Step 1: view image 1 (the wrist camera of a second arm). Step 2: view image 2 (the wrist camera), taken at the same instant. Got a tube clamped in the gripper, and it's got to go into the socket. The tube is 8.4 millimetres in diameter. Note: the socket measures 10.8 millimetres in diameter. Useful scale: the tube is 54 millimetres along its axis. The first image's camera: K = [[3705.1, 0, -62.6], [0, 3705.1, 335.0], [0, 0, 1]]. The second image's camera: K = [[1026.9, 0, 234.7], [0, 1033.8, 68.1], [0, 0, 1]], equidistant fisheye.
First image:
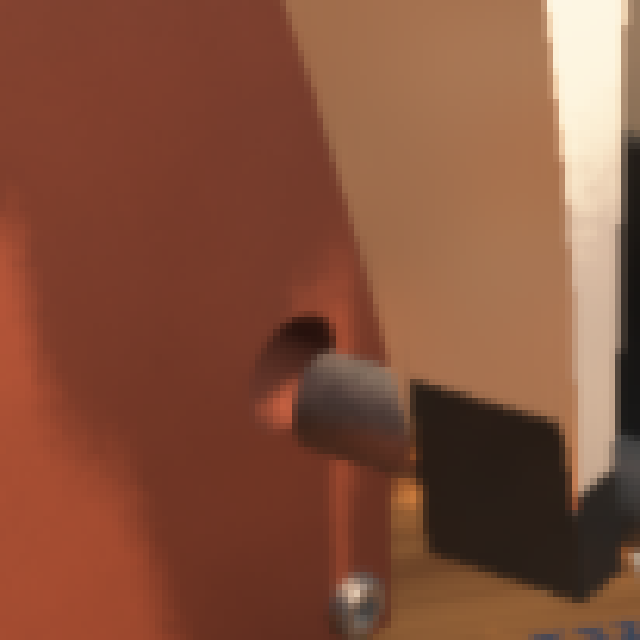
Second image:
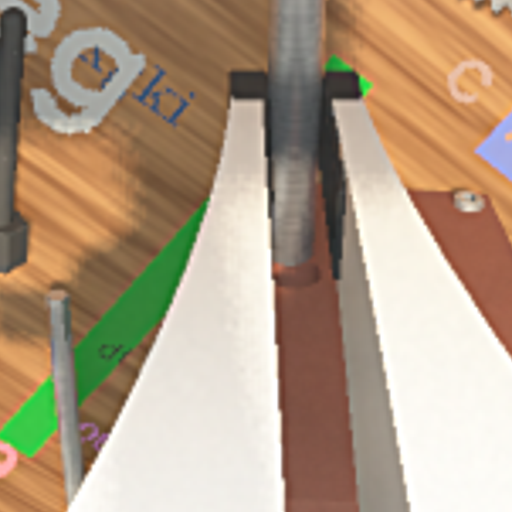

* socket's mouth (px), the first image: (291, 372)
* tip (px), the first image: (323, 401)
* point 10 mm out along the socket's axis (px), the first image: (381, 420)
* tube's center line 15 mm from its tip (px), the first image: (469, 445)
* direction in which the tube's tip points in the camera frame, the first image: [-0.72, -0.23, 0.66]
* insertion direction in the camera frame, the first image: [-0.67, -0.39, 0.63]
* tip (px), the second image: (289, 249)
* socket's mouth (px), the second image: (289, 271)
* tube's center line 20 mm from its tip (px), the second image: (292, 151)
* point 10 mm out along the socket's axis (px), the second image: (296, 219)
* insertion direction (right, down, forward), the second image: [-0.09, 0.93, 0.35]
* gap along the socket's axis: 3.3 mm
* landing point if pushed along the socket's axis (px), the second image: (287, 266)
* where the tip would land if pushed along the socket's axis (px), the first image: (294, 385)

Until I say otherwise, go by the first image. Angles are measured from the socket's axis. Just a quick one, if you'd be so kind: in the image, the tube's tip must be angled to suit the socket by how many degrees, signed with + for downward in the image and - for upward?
-9°

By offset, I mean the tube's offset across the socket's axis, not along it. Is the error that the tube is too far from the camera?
Yes

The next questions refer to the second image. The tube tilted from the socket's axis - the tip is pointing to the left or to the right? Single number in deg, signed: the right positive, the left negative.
4

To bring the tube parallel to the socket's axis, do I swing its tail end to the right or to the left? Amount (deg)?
4° right

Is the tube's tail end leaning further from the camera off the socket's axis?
no

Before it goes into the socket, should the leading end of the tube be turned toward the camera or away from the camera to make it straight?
toward
